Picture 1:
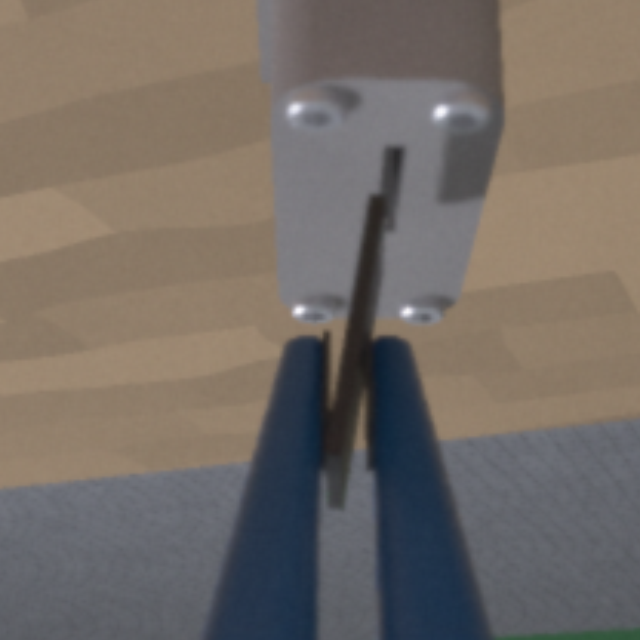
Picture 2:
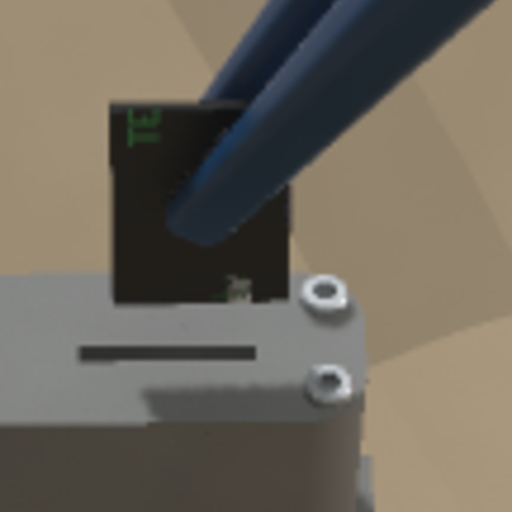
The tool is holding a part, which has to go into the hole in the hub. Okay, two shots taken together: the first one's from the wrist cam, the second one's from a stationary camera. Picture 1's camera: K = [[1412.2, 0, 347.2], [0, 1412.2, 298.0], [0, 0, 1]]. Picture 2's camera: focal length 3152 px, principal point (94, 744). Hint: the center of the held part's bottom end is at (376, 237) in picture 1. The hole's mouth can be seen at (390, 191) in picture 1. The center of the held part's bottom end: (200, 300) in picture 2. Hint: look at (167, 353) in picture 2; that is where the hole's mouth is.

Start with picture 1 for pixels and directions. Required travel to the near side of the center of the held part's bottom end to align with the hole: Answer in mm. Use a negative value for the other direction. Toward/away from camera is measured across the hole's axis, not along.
-4.6
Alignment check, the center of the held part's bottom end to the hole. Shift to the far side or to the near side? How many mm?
far side, 4.6 mm
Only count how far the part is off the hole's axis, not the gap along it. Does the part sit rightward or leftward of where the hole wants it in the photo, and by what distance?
Leftward, 1.8 mm
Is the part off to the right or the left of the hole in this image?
The left
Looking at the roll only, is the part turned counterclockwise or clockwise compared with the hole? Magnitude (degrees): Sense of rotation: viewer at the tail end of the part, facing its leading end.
counterclockwise, 2 degrees
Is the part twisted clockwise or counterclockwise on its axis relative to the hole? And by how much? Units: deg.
counterclockwise, 2 degrees
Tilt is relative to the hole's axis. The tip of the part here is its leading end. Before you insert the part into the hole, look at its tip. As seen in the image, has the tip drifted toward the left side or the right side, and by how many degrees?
The right side, 9 degrees
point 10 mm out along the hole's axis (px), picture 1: (391, 262)
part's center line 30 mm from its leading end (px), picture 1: (337, 467)
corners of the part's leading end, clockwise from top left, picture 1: (369, 192), (387, 194), (382, 276), (366, 274)
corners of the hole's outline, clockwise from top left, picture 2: (78, 346), (256, 345), (256, 360), (78, 361)
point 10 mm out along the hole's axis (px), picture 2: (167, 304)
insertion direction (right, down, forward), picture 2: [0.02, 0.57, 0.82]
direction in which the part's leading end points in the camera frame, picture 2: [0.02, 0.69, 0.72]
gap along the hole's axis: 8.6 mm
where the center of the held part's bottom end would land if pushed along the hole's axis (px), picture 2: (199, 342)
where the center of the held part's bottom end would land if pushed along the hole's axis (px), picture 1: (375, 175)
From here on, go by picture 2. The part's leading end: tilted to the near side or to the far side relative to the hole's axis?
near side
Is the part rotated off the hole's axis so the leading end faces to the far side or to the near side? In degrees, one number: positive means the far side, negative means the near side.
-9
